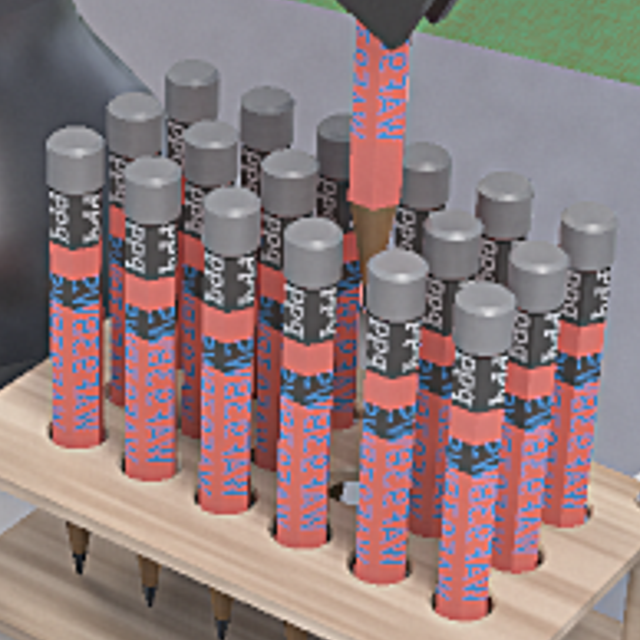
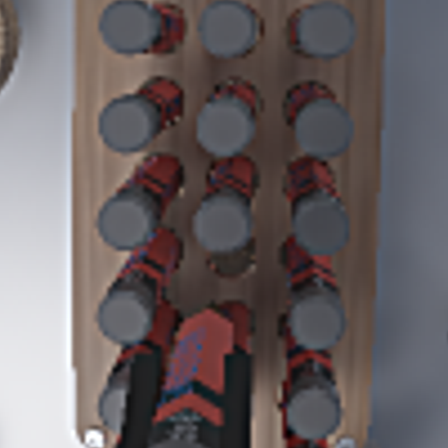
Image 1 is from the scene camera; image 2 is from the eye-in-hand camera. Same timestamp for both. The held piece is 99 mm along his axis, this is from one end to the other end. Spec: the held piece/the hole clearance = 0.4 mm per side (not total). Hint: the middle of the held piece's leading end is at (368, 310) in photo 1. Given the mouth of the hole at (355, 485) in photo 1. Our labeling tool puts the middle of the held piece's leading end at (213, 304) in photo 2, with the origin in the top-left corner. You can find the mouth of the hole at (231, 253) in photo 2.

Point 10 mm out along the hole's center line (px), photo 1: (357, 441)
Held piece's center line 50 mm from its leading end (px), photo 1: (381, 64)
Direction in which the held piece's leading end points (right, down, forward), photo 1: [-0.06, 0.86, 0.51]
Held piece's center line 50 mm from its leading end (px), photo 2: (199, 379)
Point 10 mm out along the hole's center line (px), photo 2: (230, 261)
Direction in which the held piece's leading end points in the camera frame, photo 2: [0.04, -0.09, 1.00]
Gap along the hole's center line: 0.041 m
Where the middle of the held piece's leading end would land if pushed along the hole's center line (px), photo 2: (221, 263)
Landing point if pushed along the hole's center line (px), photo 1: (358, 495)

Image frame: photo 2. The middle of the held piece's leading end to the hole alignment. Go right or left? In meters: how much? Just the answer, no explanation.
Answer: Right, 0.002 m

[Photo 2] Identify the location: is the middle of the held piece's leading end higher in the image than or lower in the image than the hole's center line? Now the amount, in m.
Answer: Lower, 0.002 m

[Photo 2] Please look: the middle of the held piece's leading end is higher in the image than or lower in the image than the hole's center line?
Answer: Lower

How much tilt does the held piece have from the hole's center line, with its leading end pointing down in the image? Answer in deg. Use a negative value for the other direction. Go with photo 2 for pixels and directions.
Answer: 0

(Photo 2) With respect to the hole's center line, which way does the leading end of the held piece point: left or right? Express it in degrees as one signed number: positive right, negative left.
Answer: 0

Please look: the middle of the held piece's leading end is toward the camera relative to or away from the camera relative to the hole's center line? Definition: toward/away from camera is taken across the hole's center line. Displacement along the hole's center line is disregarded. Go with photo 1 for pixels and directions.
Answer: Toward

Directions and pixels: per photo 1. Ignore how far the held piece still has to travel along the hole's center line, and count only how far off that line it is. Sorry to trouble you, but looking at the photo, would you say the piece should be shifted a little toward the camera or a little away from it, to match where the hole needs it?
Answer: away
